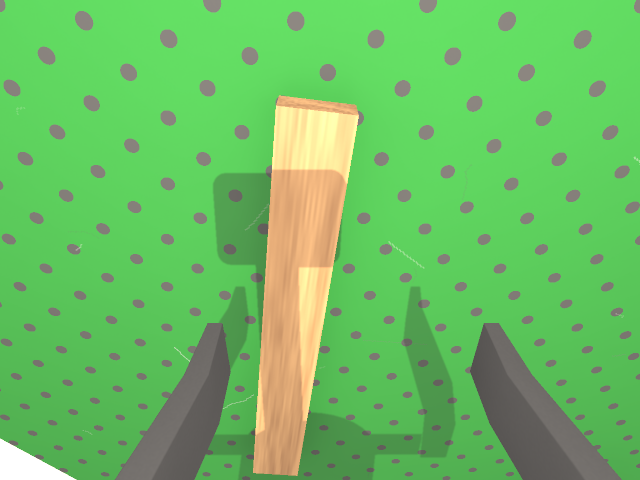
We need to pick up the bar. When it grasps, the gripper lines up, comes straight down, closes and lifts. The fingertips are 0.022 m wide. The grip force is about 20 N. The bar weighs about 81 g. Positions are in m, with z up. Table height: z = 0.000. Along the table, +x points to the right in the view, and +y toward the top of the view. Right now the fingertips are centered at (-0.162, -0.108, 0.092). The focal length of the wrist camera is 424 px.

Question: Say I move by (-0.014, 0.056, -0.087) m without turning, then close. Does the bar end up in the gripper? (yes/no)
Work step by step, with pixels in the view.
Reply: Open fingertips: (214, 89) and (403, 89)
Their height above the table: 0.004 m
Way in: clear.
The fingers overlap it by 0.011 m from their tips.
Width at the pads: 0.032 m
Once gripped, the pads press on it head-on.
Weight: about 81 g
Center of mass: (290, 337), 0.133 m horizontally from the middle of where it's gripped
The pads can hold that.
Answer: yes

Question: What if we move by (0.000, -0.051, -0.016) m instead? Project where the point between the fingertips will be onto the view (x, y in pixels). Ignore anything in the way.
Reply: (344, 405)

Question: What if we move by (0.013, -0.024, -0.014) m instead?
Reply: (381, 365)

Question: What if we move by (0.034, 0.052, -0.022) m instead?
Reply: (472, 162)

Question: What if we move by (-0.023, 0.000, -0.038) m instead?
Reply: (286, 273)

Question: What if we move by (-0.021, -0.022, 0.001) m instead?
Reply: (286, 395)

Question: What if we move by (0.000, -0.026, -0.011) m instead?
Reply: (346, 375)

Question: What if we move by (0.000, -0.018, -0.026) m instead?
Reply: (345, 330)
